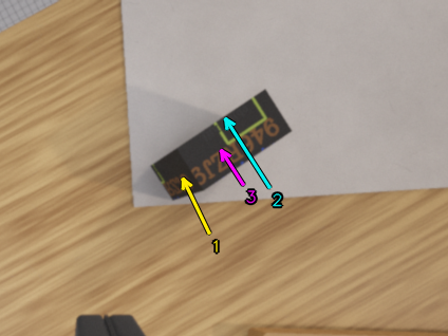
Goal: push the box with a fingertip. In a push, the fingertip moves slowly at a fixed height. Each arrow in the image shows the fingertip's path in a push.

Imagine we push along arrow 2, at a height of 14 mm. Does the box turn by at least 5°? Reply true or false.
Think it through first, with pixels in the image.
The push goes from [269, 187] to [225, 119].
In the image, it goes mostly up.
The center of mass is at [214, 150]. Projected to the push's height, it's at [206, 154].
The push's line passes right of the center of mass.
Pushing up, right of the center of mass, turns it counterclockwise.
Answer: true
